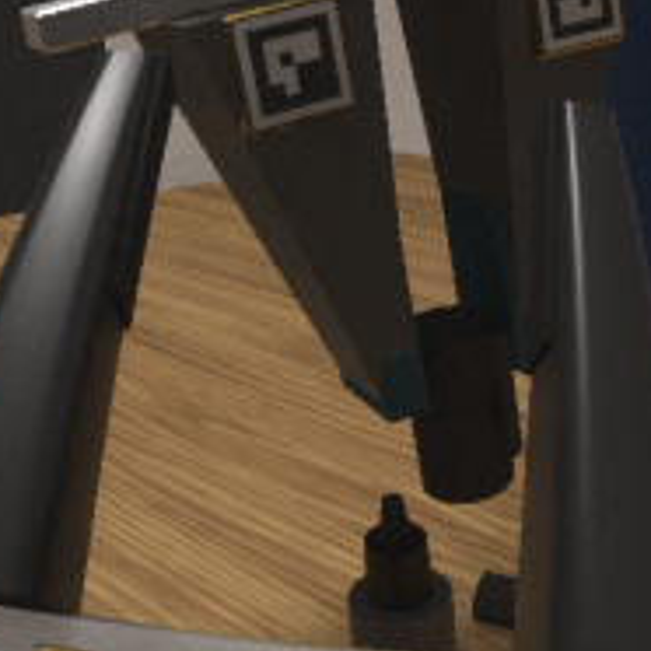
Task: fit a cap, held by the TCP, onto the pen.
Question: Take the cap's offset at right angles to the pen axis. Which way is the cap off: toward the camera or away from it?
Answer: Toward the camera, 3.1 mm.

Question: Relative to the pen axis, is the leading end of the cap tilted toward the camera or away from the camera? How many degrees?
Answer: 1° away

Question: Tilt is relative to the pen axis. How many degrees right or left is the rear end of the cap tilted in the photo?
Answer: 5° left.

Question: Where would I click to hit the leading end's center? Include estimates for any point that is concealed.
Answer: [468, 479]

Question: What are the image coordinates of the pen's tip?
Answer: [392, 498]

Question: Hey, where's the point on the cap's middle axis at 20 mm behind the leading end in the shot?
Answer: [453, 383]

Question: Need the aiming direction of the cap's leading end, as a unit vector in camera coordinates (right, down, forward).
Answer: [0.17, 0.91, 0.37]

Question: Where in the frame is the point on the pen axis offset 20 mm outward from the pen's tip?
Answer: [384, 404]

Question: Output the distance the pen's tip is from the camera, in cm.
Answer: 21.4 cm

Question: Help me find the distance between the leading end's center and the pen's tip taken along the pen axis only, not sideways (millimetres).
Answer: 5.0

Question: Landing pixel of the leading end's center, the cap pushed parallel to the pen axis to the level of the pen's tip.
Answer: [469, 502]

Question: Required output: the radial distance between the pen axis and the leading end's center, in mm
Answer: 14.7

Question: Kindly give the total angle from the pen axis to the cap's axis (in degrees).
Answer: 6
